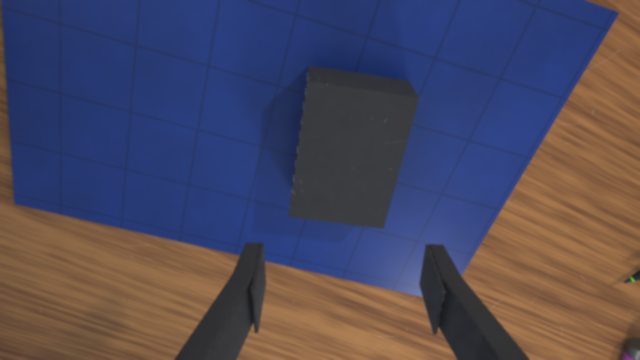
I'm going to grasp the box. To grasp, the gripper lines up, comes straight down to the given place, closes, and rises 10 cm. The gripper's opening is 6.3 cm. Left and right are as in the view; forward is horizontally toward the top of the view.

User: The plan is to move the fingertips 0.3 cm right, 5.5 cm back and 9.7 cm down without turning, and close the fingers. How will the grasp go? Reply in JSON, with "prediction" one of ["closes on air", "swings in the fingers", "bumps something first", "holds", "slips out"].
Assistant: {"prediction": "closes on air"}

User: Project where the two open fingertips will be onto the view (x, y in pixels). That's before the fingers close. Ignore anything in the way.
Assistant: (291, 230) and (387, 231)
